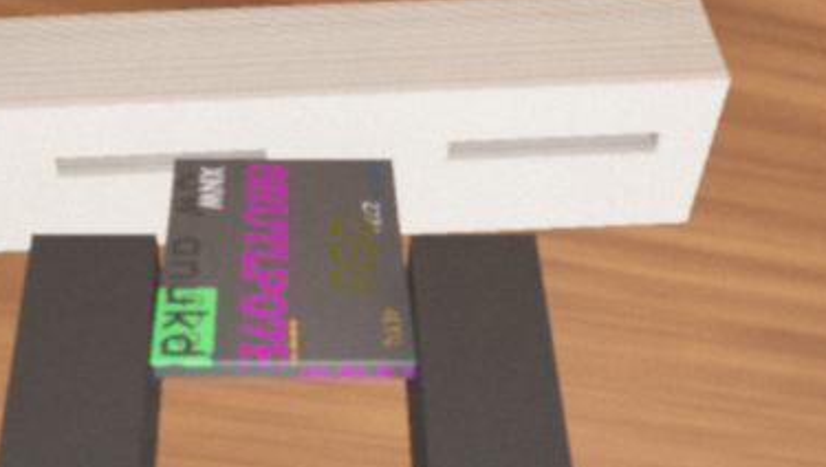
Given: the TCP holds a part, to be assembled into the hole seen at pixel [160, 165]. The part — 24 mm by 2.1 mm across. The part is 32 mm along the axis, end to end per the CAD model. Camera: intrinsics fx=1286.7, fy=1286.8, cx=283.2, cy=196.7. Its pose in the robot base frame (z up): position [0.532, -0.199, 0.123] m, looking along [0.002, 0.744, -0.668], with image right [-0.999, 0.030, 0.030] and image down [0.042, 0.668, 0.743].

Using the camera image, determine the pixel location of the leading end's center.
(283, 165)

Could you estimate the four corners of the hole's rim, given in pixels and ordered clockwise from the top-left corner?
(53, 159), (265, 150), (267, 170), (57, 179)

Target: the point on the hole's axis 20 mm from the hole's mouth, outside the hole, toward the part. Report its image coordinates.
(154, 297)

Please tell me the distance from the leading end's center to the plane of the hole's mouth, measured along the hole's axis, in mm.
8.9

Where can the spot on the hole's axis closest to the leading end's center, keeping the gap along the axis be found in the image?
(158, 221)

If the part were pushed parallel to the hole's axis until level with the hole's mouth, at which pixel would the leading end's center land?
(281, 109)

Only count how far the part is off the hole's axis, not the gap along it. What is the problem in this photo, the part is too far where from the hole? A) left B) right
B

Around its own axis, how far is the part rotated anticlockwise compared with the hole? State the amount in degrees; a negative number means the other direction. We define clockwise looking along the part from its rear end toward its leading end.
-2

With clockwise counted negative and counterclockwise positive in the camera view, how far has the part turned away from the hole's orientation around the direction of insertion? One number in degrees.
-2°

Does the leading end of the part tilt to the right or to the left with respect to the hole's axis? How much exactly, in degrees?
2 degrees right

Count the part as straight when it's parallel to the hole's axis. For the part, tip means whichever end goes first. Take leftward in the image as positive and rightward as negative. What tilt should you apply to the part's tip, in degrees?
2°

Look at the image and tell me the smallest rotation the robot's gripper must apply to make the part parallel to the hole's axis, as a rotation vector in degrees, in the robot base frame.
[-11, -1, 0]

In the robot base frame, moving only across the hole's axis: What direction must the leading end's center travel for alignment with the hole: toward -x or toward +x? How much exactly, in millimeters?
14.8 mm +x

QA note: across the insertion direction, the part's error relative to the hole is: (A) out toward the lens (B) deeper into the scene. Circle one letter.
A

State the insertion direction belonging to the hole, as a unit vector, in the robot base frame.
[0.00, 0.00, -1.00]

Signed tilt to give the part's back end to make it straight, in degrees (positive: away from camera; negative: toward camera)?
+11°

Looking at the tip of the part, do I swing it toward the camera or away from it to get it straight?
Toward

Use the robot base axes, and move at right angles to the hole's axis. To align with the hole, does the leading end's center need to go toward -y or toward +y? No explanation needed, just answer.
+y
